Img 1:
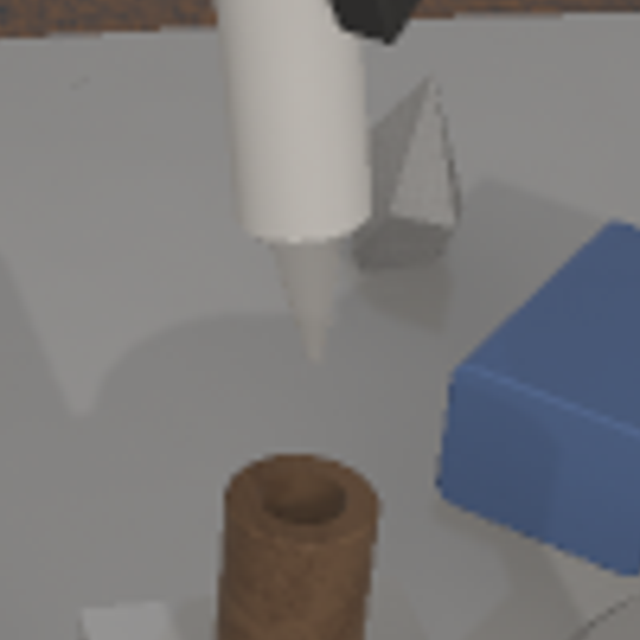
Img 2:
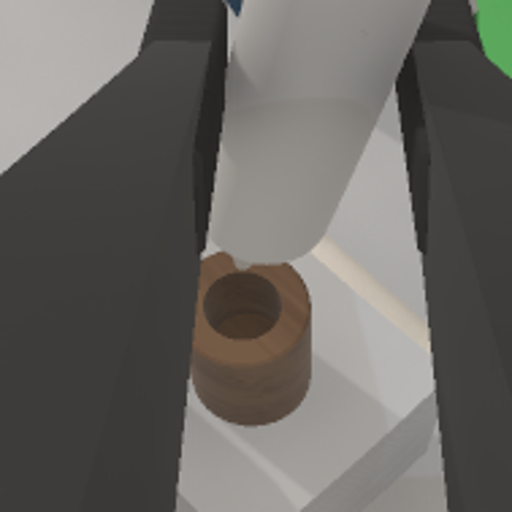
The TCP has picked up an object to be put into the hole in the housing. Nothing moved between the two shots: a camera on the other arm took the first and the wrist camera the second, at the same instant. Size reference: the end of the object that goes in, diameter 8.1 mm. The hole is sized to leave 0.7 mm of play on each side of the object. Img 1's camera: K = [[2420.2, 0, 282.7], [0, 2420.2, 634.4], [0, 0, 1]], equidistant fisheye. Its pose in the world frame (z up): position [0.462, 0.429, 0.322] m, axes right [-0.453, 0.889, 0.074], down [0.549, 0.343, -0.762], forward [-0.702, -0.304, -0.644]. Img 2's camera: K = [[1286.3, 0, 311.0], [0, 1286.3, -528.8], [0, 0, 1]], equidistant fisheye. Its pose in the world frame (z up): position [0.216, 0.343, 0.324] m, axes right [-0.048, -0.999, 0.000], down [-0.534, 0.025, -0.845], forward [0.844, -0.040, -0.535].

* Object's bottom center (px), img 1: [314, 359]
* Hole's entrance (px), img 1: [302, 497]
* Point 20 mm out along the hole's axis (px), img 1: [318, 339]
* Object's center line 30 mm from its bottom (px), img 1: [294, 87]
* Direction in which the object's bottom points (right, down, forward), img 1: [0.07, 0.81, 0.58]
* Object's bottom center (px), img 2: [242, 263]
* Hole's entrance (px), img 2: [242, 305]
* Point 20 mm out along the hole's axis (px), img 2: [234, 244]
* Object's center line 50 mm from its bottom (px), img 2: [322, 36]
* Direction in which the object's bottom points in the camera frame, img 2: [-0.17, 0.83, 0.53]
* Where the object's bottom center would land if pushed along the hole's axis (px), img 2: [248, 313]
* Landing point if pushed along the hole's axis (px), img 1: [301, 490]
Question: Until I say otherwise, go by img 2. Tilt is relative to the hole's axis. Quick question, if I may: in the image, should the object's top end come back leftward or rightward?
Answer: It should come back 10° leftward.
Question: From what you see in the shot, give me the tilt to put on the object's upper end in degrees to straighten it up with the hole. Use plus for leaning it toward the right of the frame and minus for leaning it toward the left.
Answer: -10°
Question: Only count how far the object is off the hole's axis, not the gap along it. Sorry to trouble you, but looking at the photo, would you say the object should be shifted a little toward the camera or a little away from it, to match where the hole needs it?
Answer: away
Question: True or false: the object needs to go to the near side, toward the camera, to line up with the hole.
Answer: False
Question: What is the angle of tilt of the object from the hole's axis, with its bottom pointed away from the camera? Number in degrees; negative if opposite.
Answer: 1
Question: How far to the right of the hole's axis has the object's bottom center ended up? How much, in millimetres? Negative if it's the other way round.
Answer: 0.6
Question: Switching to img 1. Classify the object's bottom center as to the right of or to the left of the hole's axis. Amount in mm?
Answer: Left, 0.2 mm
